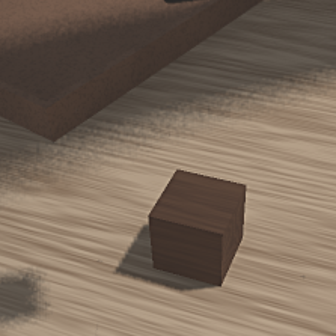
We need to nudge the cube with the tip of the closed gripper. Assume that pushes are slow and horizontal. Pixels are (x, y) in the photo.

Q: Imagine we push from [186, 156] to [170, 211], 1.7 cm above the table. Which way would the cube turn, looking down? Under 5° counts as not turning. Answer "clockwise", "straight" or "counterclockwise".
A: counterclockwise
